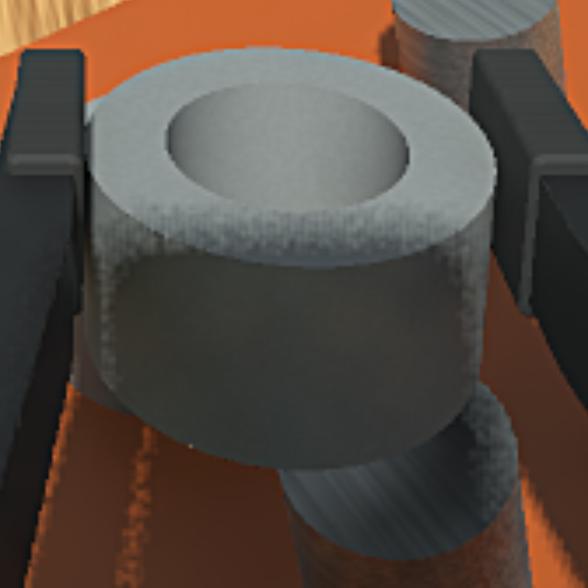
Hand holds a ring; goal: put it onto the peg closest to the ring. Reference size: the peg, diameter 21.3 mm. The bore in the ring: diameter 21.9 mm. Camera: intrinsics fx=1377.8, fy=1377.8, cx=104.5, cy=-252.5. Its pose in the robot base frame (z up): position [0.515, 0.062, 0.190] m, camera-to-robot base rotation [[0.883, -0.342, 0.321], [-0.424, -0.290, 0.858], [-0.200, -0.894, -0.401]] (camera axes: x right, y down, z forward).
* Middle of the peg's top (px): (394, 446)
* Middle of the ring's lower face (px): (279, 324)
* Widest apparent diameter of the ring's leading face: 397 px
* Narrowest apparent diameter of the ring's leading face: 257 px
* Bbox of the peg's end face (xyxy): [276, 349, 517, 559]
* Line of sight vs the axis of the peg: 38.2 degrees
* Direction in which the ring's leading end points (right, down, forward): [0.00, 0.97, 0.25]
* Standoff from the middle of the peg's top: 7 mm
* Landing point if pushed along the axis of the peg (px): (289, 375)
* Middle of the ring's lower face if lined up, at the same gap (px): (385, 393)
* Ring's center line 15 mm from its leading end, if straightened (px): (254, 203)

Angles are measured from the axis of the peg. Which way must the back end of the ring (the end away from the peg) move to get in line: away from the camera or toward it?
Toward it

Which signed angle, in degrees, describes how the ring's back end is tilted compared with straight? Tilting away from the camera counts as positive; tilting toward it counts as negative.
+9.6°

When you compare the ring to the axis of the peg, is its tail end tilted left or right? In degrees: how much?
Right, 11.4 degrees

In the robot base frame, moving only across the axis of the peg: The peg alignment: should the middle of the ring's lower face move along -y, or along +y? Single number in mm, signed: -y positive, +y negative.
12

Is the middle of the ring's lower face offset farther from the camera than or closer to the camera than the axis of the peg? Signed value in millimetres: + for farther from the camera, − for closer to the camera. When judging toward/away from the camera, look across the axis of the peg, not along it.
9

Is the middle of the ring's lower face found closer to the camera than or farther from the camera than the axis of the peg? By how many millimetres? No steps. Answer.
Farther, 9 mm

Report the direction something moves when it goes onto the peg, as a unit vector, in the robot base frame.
[0.00, 0.00, -1.00]

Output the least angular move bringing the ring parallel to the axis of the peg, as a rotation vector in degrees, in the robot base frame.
[4, -14, 0]
